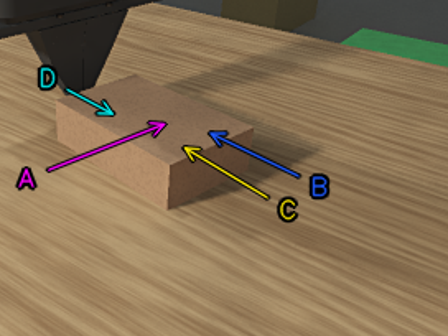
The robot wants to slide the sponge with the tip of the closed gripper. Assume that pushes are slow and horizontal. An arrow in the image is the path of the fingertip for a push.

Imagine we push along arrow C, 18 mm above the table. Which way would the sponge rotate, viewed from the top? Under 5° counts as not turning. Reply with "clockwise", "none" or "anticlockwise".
none
